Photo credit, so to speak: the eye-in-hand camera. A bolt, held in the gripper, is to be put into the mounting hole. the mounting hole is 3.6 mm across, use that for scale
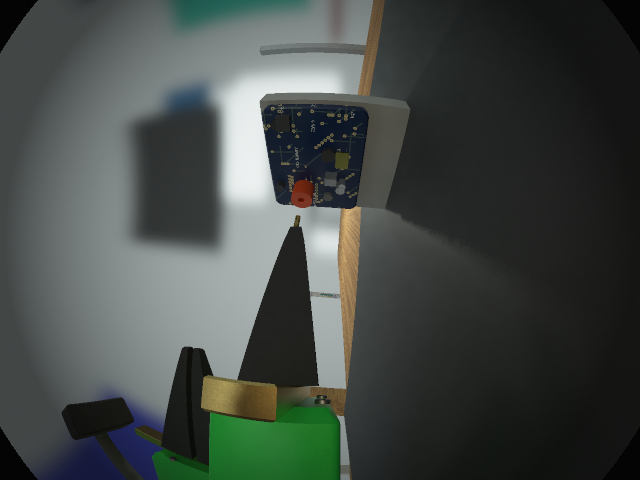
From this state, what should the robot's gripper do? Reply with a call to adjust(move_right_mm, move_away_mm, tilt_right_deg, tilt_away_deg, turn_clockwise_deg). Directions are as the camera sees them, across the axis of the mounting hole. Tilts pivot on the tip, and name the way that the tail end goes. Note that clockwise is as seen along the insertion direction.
adjust(-0.1, -0.5, 0, 0, 0)

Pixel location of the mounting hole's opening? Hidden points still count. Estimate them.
(301, 200)

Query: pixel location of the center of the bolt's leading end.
(298, 216)

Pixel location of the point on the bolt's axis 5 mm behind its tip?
(296, 223)

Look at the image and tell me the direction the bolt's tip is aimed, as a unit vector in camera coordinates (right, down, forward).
[0.10, -0.80, 0.59]

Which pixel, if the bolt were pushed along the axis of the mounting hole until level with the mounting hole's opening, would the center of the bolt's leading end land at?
(301, 201)
